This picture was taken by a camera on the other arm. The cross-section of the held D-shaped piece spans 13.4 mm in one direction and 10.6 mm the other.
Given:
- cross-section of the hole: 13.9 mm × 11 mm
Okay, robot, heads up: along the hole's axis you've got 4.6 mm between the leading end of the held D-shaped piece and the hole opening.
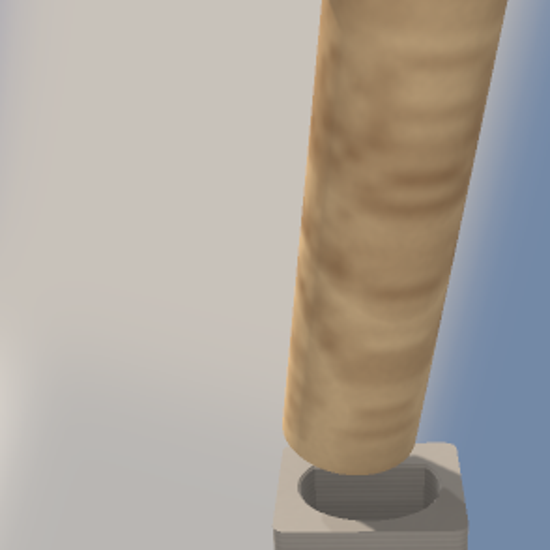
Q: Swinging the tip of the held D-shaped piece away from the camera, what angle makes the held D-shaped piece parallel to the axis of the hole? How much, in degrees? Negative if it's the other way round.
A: -16

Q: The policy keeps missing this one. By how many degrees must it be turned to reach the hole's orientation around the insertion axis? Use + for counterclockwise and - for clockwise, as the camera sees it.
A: -24°

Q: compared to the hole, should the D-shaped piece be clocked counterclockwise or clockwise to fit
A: clockwise

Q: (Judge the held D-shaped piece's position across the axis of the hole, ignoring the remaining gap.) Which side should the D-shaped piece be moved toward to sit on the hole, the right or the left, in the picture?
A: right

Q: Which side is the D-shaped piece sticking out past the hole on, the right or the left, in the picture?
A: left

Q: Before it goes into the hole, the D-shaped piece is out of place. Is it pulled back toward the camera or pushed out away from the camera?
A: Pushed out

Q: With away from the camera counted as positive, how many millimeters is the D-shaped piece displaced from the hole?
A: 3.3 mm

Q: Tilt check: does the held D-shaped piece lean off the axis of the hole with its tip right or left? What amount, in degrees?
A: left, 7°

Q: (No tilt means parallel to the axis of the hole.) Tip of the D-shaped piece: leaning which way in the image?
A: Left

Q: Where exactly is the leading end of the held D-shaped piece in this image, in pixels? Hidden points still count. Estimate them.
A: (349, 428)

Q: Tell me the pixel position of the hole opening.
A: (369, 484)

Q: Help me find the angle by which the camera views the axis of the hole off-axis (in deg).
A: 62°

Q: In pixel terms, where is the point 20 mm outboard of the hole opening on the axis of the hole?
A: (367, 289)

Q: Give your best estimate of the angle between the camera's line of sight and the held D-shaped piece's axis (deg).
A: 49°

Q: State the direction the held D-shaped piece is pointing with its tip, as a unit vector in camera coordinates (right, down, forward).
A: [-0.09, 0.69, 0.71]

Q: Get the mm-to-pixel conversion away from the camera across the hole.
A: 4.8

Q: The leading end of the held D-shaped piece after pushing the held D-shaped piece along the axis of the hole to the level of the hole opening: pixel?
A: (350, 469)
